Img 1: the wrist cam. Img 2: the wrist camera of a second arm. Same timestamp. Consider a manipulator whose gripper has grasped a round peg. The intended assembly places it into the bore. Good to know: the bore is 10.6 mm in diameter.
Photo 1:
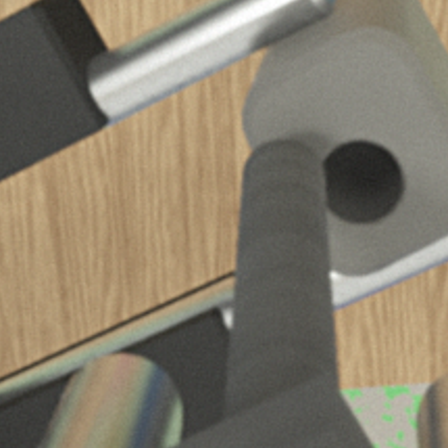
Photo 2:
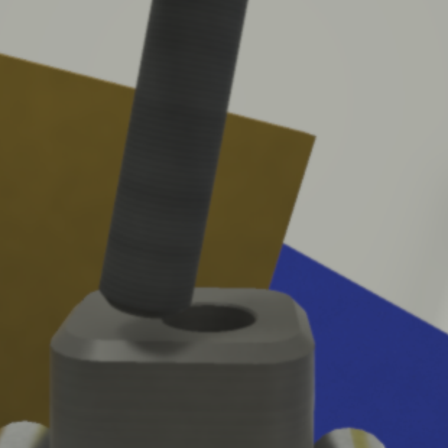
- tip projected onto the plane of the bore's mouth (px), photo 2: [143, 335]
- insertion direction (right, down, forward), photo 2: [-0.01, 1.00, 0.03]
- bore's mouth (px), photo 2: [208, 316]
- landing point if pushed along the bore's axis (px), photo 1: [285, 162]
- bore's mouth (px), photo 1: [360, 183]
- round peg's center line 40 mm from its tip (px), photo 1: [283, 405]
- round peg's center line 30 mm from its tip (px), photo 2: [196, 20]
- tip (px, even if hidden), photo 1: [283, 171]

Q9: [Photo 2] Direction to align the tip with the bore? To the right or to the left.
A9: right

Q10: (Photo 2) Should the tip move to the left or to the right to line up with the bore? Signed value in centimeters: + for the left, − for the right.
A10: -0.71
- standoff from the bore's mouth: 0.31 cm

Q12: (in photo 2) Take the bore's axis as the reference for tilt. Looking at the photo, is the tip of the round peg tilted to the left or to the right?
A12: To the left.

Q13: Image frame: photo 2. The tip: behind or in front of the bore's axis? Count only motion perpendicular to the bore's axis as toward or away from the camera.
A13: in front

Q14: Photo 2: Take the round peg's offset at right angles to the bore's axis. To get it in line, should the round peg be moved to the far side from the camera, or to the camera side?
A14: To the far side from the camera, 6.3 mm.
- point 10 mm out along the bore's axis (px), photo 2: [209, 227]
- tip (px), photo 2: [143, 305]
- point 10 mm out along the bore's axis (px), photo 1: [358, 215]
